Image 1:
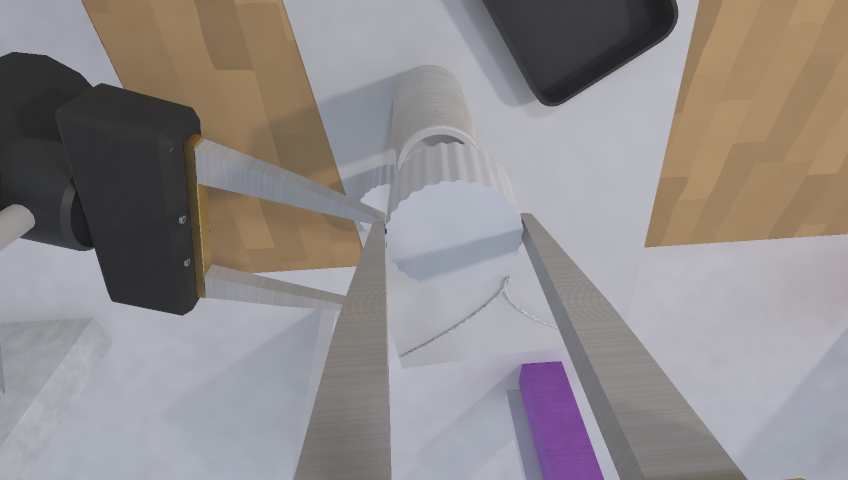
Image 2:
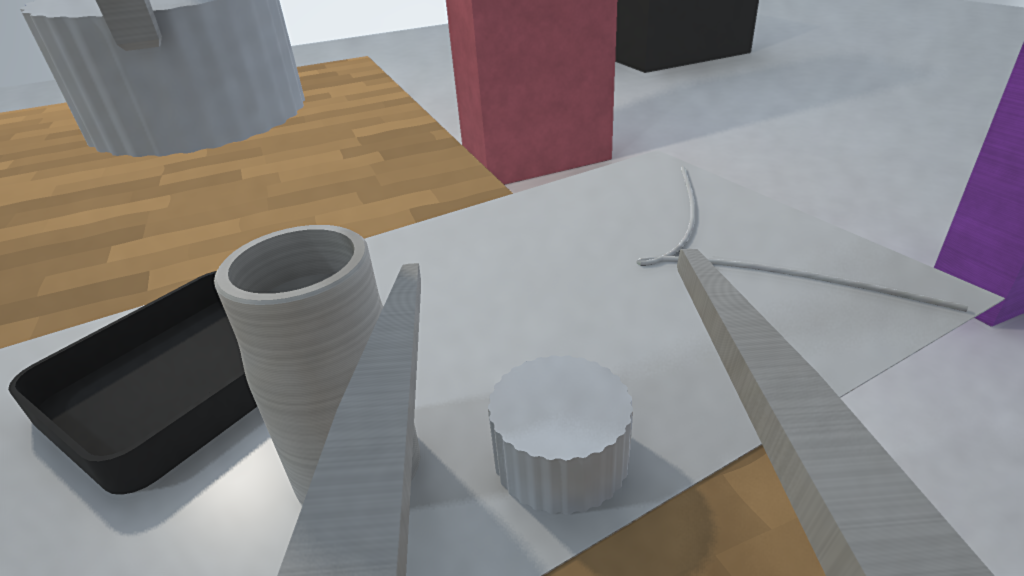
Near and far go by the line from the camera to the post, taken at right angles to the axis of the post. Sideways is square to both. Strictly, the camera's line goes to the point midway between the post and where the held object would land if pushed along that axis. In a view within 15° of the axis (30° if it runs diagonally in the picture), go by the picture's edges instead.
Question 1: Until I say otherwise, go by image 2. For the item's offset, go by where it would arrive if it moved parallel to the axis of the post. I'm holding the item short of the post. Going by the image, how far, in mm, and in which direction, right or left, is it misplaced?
10.9 mm, left

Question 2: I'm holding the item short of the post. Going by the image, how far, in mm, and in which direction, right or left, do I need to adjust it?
10.9 mm, right

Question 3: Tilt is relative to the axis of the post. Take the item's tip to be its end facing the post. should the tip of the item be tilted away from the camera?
no

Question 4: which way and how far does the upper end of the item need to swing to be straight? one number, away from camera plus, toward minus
+2.7°
